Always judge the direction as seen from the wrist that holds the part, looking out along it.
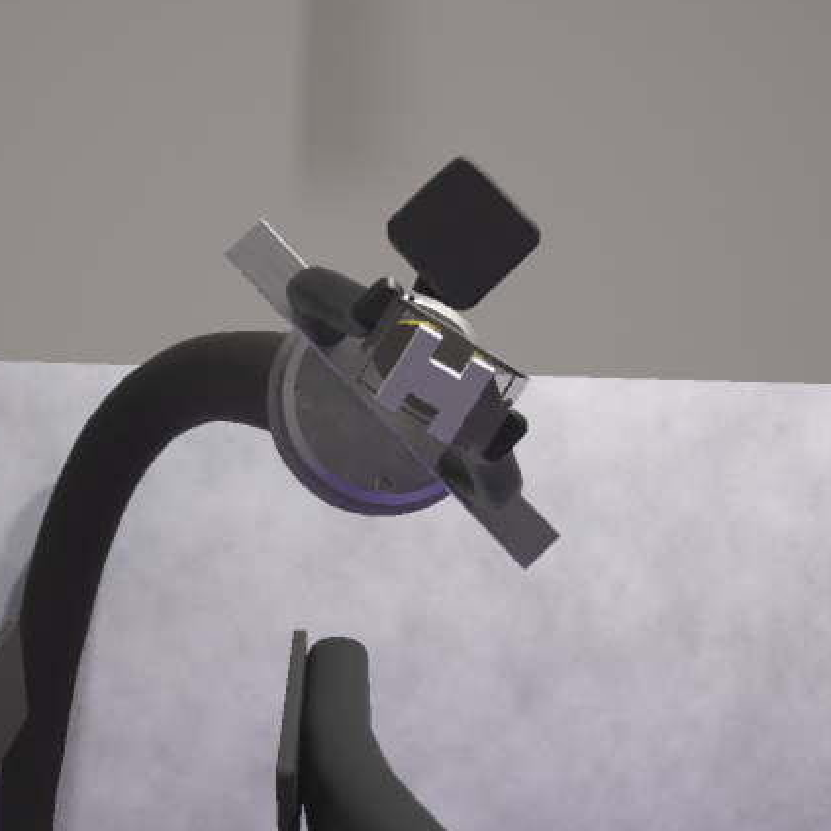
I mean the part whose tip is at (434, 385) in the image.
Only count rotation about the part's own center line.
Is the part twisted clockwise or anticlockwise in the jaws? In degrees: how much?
Clockwise, 15 deg
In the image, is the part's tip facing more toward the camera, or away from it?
Toward
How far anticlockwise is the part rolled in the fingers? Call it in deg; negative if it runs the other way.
-15
